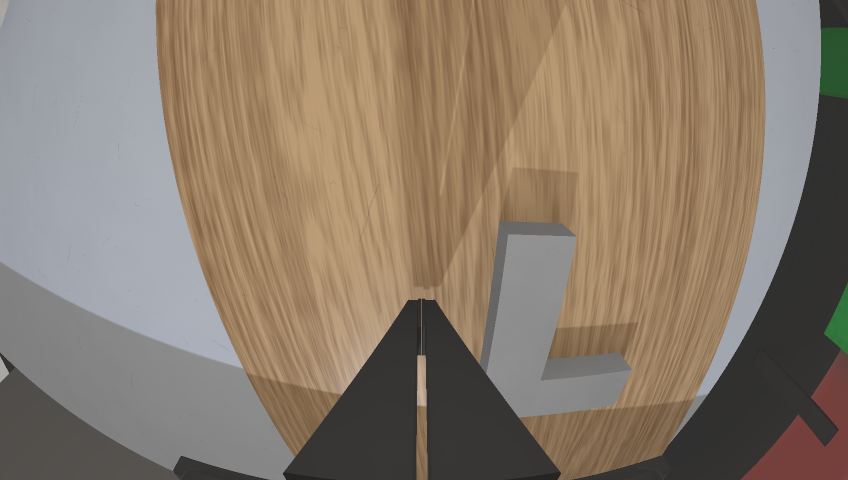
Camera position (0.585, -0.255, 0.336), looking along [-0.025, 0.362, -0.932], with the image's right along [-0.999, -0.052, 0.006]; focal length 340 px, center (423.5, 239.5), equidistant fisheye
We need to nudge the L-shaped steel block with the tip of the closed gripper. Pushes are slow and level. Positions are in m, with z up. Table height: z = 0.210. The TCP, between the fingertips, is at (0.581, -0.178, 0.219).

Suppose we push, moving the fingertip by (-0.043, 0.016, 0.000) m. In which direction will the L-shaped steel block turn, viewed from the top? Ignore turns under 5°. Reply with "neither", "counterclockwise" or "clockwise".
neither

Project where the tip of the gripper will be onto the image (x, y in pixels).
(516, 344)

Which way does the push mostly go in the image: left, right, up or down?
right

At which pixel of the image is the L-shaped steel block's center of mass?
(541, 354)

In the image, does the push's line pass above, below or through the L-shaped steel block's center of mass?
Through it

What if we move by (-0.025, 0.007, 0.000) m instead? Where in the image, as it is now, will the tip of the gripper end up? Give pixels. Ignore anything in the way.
(479, 327)
